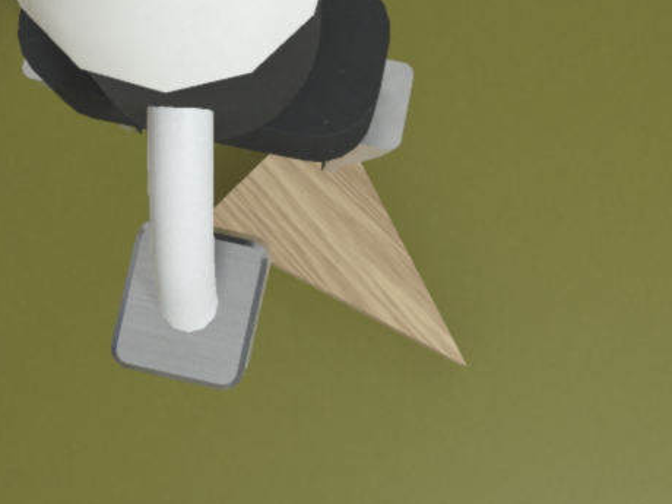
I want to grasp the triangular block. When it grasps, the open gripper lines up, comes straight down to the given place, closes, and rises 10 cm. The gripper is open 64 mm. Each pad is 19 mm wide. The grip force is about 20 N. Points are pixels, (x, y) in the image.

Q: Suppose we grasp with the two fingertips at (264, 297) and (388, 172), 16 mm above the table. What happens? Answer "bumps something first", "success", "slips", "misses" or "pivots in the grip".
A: success
